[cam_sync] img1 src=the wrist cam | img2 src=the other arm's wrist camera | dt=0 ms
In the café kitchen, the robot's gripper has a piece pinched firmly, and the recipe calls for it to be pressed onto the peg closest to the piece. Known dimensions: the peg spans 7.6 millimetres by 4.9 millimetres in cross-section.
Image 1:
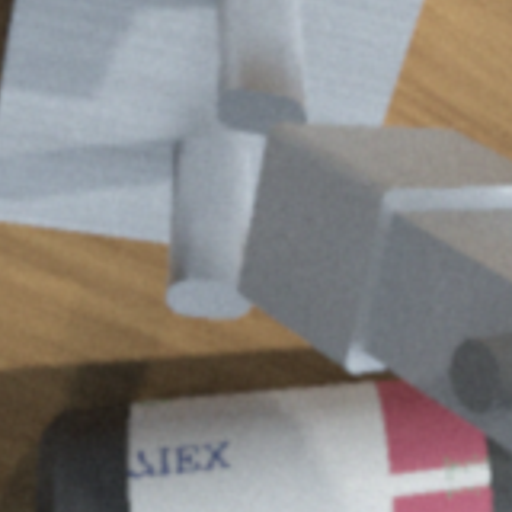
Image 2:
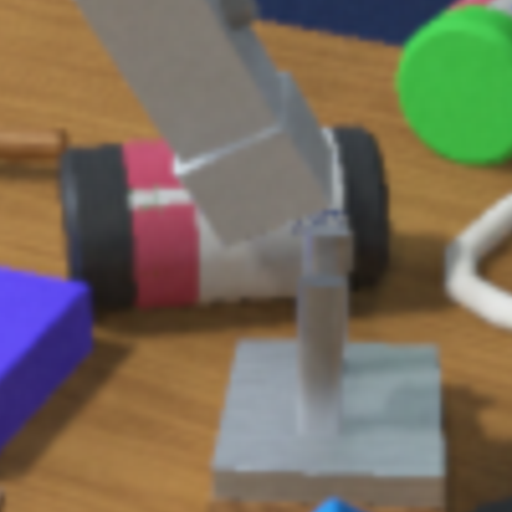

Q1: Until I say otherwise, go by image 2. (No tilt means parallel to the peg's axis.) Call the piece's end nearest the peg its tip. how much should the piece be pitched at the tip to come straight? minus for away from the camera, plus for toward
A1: +17°
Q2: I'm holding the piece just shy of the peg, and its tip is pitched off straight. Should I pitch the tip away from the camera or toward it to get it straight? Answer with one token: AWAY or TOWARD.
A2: TOWARD
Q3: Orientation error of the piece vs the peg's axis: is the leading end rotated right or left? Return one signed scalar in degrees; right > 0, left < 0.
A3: 27
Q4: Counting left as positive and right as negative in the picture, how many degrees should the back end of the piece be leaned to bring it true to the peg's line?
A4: -27°
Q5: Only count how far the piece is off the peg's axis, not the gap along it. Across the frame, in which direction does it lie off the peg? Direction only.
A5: left
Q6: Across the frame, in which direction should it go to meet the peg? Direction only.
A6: right
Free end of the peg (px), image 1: (261, 114)
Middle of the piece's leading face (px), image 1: (352, 208)
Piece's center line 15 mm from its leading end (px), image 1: (459, 272)
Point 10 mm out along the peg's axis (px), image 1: (263, 175)
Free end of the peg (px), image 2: (322, 280)
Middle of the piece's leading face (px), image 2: (279, 198)
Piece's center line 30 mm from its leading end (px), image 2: (185, 46)
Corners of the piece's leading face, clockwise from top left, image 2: (227, 190), (334, 146), (333, 207), (222, 251)
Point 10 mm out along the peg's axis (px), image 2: (323, 220)
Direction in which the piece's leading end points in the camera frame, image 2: [0.48, 0.66, 0.58]
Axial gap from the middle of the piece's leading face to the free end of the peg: 13.5 mm
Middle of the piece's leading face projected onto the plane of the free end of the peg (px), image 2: (278, 280)
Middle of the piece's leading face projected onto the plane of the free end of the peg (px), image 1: (343, 126)
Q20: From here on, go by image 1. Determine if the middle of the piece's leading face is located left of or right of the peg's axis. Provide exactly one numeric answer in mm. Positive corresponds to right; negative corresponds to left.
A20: 6.8
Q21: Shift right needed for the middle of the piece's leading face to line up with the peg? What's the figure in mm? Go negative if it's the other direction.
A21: -6.8
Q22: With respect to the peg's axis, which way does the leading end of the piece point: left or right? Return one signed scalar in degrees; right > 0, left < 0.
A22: -30
